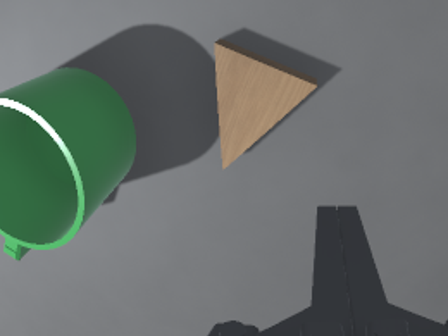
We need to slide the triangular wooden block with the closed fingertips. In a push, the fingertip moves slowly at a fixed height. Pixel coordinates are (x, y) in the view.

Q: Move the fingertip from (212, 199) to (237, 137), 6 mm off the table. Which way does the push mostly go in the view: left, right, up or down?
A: up

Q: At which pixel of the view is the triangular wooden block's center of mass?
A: (252, 97)

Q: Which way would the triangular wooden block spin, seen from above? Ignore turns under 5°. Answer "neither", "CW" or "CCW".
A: neither
